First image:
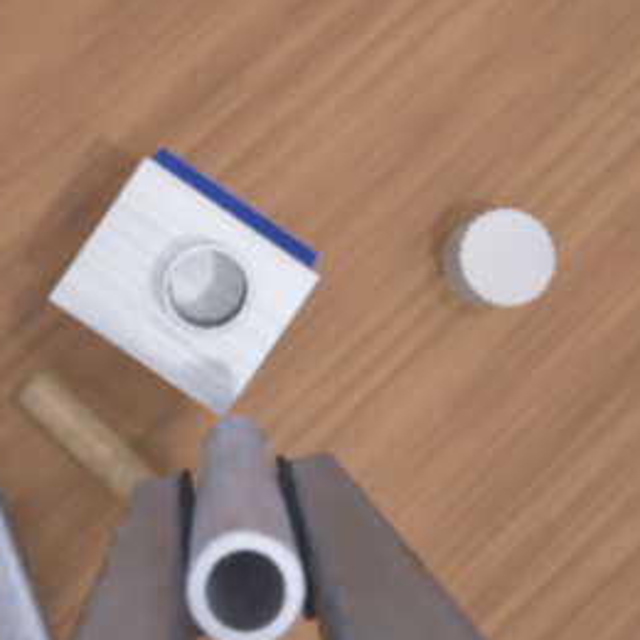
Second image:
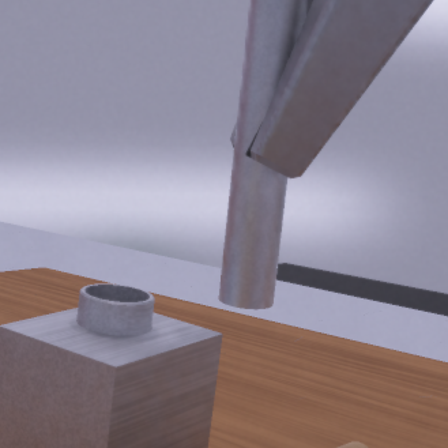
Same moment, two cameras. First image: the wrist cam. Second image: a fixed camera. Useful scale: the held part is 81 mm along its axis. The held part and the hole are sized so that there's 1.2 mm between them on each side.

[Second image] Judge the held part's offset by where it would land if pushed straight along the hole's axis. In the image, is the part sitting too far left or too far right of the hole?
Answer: Right
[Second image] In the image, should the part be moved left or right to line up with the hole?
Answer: Left
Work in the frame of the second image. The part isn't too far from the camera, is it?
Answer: Yes, it is.
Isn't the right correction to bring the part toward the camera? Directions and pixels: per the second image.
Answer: Yes
